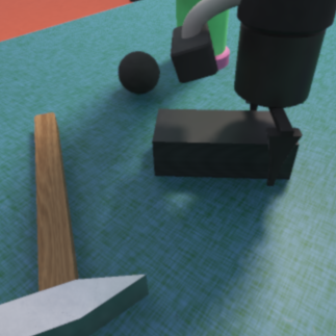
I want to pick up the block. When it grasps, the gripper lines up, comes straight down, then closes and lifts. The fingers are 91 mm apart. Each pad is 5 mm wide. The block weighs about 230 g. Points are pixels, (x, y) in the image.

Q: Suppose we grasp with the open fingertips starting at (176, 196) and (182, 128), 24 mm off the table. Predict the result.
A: A finger hits the block on the way in.
